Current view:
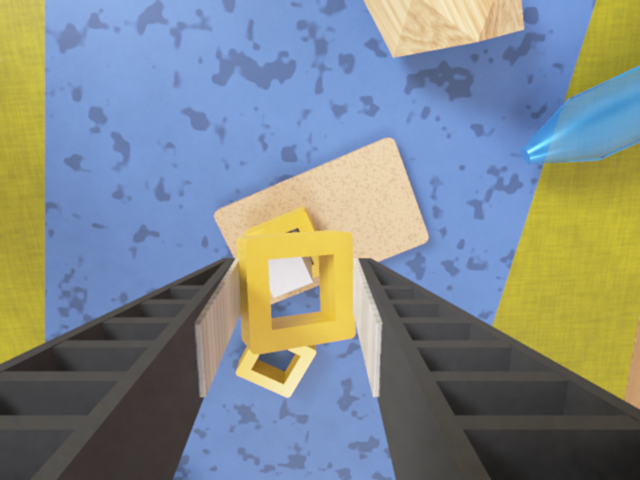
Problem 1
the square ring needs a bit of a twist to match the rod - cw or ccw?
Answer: ccw
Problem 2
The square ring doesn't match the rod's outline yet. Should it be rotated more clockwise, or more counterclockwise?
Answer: It should be rotated more counterclockwise.
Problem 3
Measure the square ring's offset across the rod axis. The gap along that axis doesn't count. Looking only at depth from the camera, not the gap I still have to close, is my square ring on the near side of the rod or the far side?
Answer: It's on the near side.
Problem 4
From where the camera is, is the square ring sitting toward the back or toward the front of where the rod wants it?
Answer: front
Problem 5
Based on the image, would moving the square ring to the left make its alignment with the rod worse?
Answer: No
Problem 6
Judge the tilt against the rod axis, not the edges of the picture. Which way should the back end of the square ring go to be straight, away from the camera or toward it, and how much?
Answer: Away from the camera, 14 degrees.
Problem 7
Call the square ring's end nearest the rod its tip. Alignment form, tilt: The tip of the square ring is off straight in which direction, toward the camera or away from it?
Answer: The tip is off straight by 14° away from the camera.
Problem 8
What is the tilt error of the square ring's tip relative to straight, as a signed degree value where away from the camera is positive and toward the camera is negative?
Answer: +14°
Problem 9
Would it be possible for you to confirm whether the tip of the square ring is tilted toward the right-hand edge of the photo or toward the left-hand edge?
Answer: It is tilted toward the left-hand edge.
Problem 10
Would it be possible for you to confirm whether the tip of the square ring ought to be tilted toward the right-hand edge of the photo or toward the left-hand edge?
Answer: It ought to be tilted toward the right-hand edge.
